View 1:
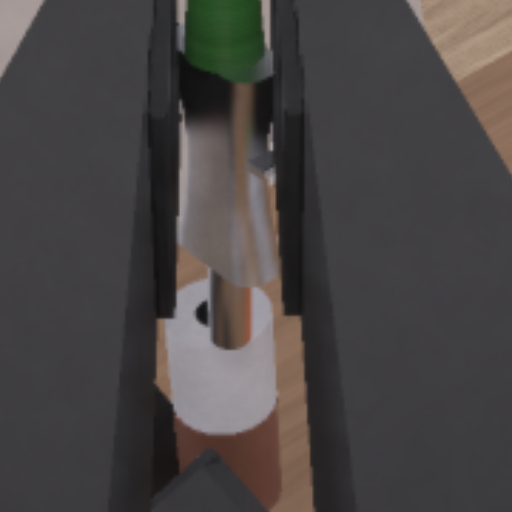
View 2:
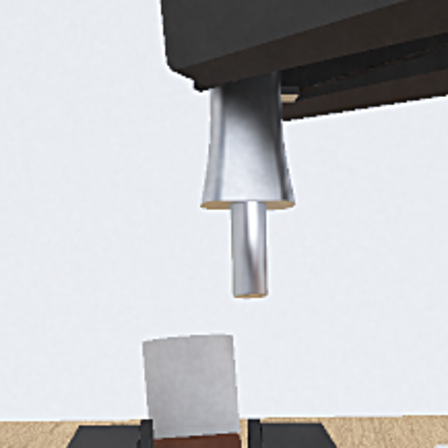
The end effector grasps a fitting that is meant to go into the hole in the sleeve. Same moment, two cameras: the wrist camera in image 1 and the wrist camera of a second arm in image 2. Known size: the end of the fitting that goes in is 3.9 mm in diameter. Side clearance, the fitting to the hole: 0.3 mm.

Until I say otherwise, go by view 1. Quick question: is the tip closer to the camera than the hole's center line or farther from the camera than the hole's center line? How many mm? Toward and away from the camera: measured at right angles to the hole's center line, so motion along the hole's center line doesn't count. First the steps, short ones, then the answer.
View 1: tip at (230, 335), hole at (217, 312)
View 2: tip at (250, 296), hole at (187, 339)
Let g be the gap along the axis, d the offset away from view 1's camera, and s the offset to the right in view 1
s ≈ 1.0 mm
In view 1 it looks -2.2 mm out along the axis: 0.76 g + 0.65 d = -2.2
In view 2 it looks 4.2 mm out along the axis: 1.0 g - 0.04 d - 0.07 s = 4.2
Solving: g = 3.9 mm, d = -8.0 mm
Final answer: Closer, 8.0 mm

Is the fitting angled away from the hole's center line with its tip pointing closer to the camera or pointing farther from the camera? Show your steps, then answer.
If it were straight, the fitting would be seen about 49° from end-on
It's seen about 47° from end-on
Its rear end leans 49 - 47 = 2° closer to the camera, so its tip points farther from the camera
Final answer: Farther

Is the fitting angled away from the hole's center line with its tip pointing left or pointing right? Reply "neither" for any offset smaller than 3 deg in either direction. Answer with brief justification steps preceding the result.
Tip at (230, 335)
30 mm back along its center line: (224, 59)
If it were straight, that would be at (209, 52)
The difference has a component of 14.3 px right
At about 12.49 px/mm, that's 14.3 / 12.49 = 1.1 mm
Its rear end leans asin(1.1 / 30) = 2° that way, so its tip points left
Final answer: neither

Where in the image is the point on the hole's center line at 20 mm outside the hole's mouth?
(204, 140)

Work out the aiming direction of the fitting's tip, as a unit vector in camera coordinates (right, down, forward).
[0.01, 0.82, 0.57]

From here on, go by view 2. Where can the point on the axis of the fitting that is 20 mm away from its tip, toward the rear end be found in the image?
(245, 112)

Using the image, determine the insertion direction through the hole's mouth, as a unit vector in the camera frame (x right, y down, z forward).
[0.08, 0.99, 0.09]

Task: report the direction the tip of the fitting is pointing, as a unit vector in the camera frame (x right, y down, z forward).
[0.03, 1.00, 0.07]

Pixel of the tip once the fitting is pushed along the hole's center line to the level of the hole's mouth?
(253, 332)

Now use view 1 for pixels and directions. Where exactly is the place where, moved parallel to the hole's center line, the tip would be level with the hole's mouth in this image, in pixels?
(233, 368)

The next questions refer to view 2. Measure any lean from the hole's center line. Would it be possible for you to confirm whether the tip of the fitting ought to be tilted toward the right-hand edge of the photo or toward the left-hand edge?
It ought to be tilted toward the right-hand edge.
